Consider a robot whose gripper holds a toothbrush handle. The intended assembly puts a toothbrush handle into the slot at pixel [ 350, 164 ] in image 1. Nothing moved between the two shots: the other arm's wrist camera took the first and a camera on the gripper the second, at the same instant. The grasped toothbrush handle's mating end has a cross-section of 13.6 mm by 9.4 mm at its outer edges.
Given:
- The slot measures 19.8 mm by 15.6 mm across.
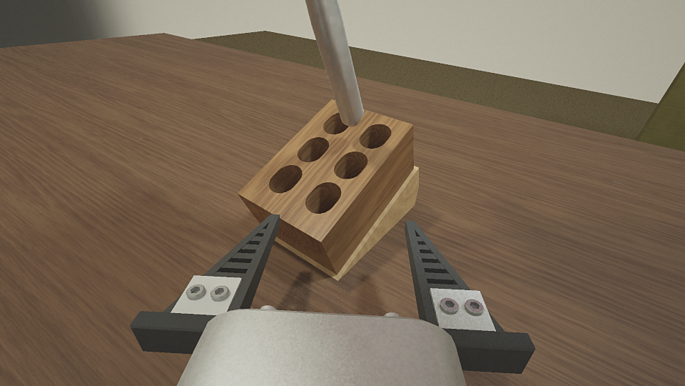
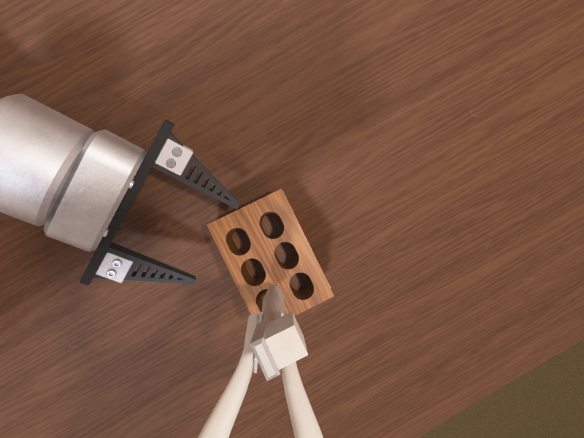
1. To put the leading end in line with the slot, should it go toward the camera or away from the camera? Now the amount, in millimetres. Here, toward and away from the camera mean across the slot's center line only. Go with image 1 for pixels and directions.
toward, 19 mm
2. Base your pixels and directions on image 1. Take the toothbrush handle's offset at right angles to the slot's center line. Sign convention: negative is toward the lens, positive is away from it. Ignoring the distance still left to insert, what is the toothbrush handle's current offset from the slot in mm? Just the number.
19
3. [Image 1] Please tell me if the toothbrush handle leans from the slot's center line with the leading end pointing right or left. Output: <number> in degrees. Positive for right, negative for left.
3
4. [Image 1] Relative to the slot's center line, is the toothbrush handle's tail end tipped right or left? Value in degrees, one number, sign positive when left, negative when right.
3
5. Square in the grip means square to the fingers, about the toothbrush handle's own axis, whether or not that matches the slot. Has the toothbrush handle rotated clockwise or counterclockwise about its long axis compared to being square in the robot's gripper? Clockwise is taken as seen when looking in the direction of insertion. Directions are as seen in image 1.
counterclockwise
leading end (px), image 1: [354, 121]
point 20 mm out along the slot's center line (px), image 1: [343, 136]
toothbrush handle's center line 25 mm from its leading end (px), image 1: [343, 81]
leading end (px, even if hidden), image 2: [275, 293]
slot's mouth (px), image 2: [253, 272]
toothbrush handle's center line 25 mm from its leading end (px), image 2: [274, 299]
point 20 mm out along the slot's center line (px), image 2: [251, 276]
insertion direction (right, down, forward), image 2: [-0.04, 0.02, 1.00]
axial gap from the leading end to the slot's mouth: 12 mm
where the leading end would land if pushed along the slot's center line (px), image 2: [275, 290]
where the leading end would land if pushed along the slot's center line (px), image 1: [357, 137]
